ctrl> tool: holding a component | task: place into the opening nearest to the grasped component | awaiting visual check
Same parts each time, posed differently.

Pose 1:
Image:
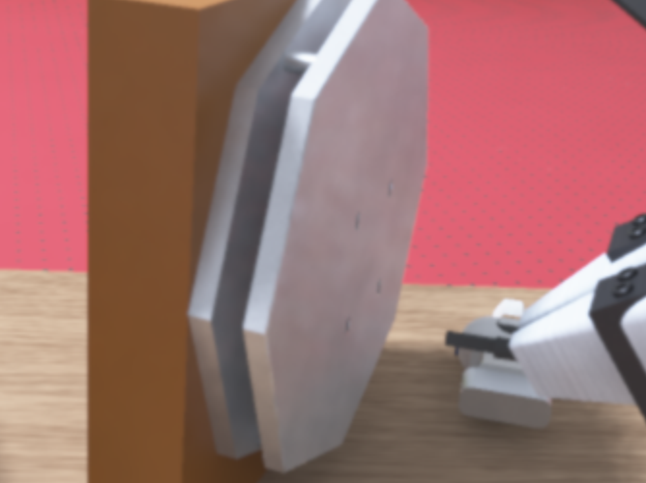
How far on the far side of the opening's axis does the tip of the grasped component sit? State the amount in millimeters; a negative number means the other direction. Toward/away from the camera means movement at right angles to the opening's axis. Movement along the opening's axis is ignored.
+3.5
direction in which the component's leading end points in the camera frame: [-0.93, -0.13, 0.33]

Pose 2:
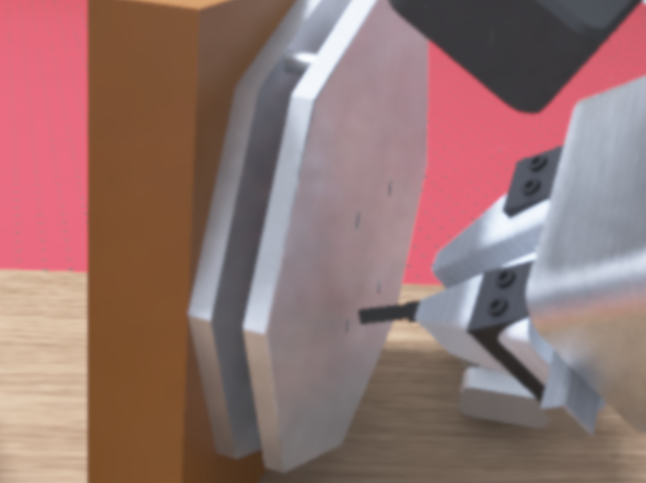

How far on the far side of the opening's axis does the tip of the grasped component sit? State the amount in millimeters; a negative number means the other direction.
-1.3
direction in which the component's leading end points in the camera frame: [-0.96, 0.13, 0.25]

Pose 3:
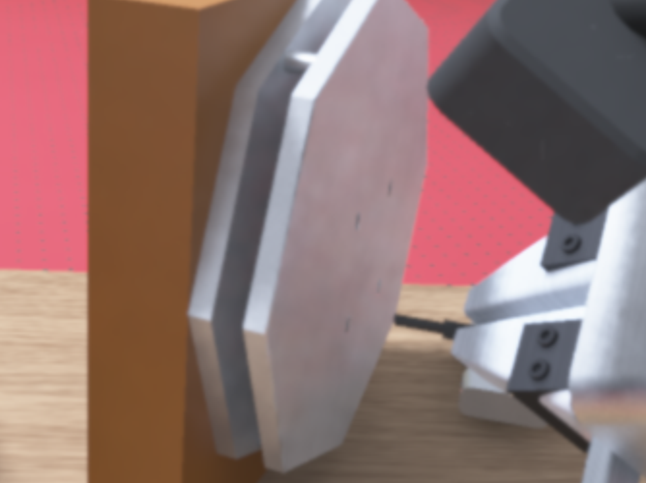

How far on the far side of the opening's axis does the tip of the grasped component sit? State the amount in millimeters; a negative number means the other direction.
-2.2
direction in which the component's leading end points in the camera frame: [-0.94, -0.15, 0.31]
